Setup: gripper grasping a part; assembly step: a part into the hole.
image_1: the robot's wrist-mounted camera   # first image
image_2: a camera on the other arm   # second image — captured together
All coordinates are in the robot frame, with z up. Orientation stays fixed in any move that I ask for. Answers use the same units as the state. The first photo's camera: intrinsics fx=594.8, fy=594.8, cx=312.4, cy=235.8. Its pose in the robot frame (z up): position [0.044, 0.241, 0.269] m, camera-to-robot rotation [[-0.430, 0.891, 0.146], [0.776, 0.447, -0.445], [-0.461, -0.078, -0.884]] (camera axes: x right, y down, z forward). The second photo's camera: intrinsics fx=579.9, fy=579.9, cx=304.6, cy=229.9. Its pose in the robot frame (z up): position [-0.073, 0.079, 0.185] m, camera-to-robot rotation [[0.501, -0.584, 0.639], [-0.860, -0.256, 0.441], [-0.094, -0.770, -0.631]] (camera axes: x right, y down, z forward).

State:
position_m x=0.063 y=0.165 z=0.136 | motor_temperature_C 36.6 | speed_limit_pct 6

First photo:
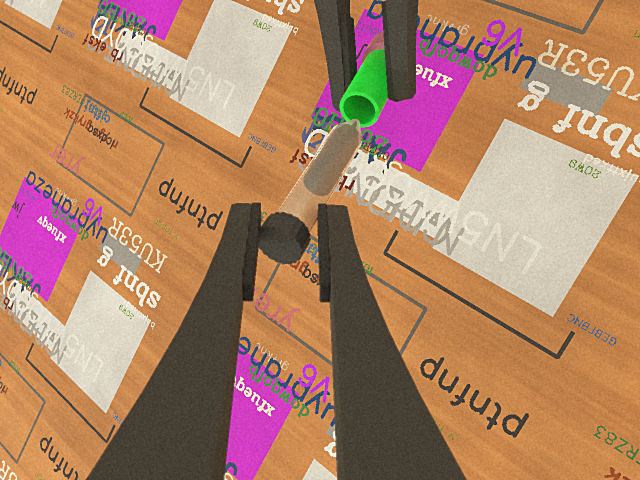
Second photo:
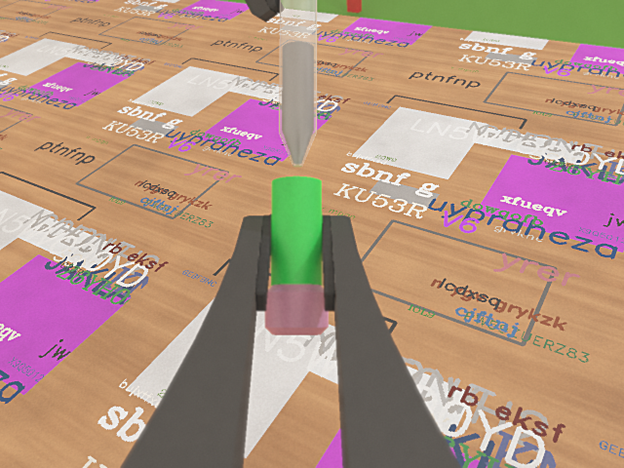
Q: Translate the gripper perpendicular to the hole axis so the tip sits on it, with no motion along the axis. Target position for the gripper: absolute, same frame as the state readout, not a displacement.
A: x=0.062 y=0.165 z=0.137

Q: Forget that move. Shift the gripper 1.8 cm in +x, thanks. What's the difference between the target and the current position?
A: x=0.018 y=0.000 z=0.000
